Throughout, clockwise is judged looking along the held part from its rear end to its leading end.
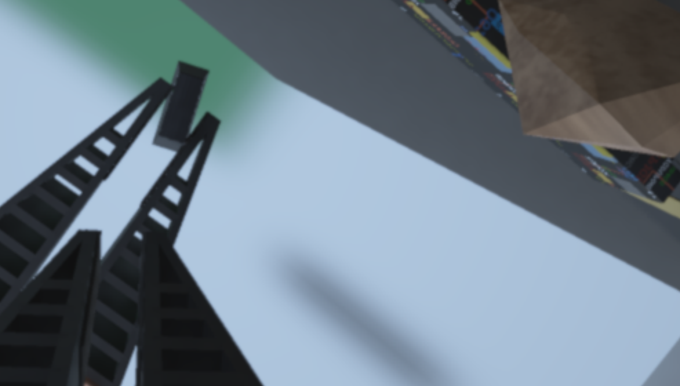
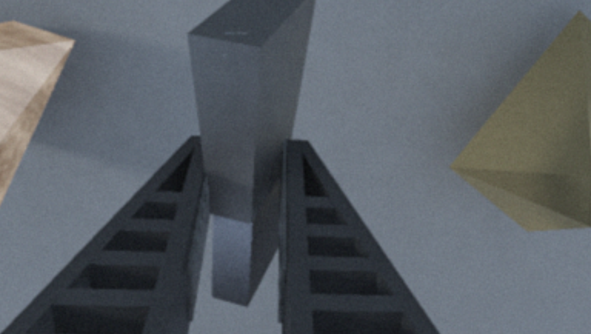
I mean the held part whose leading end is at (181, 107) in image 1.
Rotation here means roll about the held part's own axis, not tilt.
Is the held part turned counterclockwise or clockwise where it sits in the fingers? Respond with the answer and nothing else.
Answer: Clockwise
